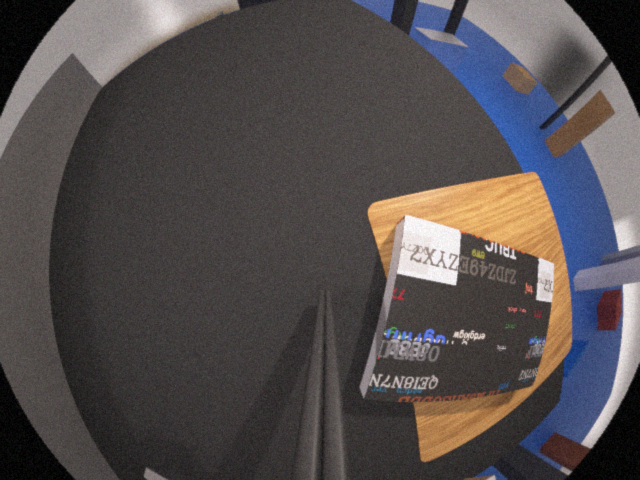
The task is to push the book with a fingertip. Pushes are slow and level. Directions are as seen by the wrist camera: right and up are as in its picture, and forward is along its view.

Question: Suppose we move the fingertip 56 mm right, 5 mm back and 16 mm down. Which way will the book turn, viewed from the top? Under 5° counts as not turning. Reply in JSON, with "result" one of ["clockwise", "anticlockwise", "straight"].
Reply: {"result": "straight"}

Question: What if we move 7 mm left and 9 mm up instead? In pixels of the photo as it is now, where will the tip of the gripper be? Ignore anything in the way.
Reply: (313, 282)

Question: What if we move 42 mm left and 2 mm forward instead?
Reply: (262, 293)

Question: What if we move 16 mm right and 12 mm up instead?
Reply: (350, 276)

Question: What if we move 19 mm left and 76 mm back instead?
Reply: (268, 356)
